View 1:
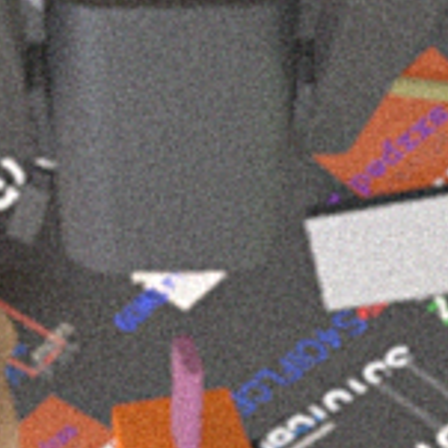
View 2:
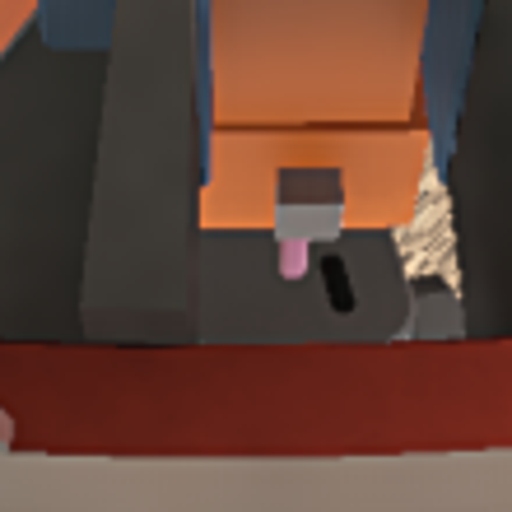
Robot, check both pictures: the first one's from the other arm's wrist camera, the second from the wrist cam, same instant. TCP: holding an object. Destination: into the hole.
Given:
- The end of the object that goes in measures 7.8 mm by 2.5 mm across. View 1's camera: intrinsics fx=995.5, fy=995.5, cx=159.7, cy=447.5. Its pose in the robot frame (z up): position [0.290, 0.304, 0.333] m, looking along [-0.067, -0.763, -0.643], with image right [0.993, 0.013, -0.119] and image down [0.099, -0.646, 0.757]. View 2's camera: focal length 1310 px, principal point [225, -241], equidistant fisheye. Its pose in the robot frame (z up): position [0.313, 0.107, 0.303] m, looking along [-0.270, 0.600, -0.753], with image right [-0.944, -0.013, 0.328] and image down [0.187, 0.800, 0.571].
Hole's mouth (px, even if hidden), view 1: [132, 227]
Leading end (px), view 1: [188, 354]
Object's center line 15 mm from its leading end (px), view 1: [185, 431]
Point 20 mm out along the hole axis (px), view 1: [136, 350]
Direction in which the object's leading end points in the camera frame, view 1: [0.00, -0.65, -0.76]
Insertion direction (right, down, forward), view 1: [0.00, -0.65, -0.76]
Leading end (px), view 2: [291, 245]
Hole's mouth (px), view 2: [337, 283]
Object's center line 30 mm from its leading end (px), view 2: [306, 44]
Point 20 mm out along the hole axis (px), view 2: [350, 180]
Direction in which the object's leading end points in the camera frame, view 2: [0.00, 0.80, 0.60]
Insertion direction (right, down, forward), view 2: [0.00, 0.80, 0.60]
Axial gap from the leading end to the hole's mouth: 16.9 mm
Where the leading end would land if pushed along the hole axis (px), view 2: [285, 326]
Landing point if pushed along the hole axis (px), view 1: [190, 248]

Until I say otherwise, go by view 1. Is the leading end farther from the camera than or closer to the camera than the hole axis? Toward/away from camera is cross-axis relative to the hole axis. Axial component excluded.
Closer

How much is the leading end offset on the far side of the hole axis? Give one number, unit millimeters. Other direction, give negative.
-4.0

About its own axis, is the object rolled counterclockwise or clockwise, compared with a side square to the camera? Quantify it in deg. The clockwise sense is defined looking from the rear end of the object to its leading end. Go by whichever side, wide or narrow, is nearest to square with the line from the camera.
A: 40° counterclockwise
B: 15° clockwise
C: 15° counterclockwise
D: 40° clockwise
B

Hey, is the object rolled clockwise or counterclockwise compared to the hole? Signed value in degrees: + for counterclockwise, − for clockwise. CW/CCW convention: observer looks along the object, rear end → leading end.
-11

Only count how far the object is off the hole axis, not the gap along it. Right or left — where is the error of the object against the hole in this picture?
Right

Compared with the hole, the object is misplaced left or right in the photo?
Right

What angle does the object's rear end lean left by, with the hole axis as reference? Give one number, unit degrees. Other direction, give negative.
0
